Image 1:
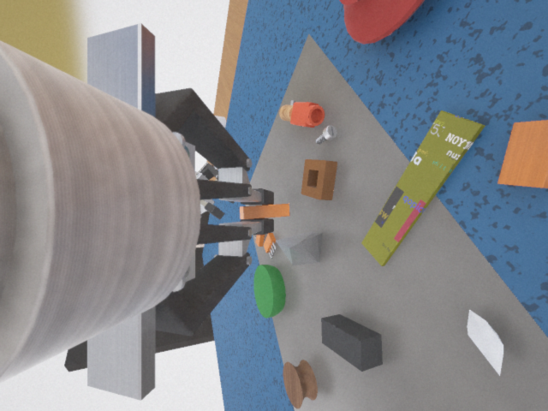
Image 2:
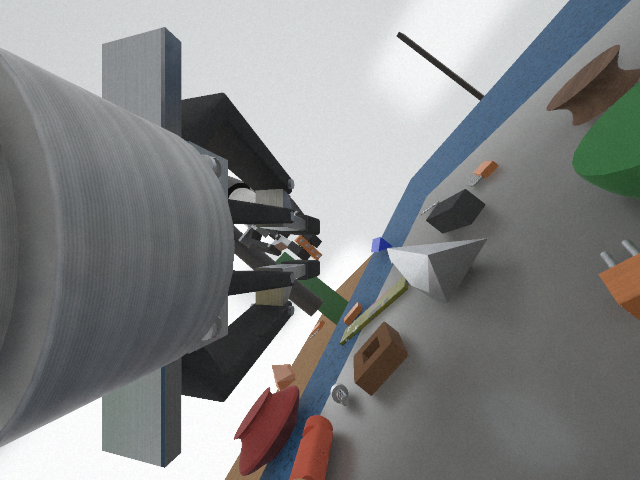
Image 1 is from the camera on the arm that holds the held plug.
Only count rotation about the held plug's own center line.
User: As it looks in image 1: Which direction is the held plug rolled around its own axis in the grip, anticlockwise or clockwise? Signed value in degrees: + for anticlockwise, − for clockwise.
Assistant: 4

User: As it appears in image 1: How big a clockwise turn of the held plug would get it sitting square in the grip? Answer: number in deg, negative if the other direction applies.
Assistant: 4

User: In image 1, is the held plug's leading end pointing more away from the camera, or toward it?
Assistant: Away
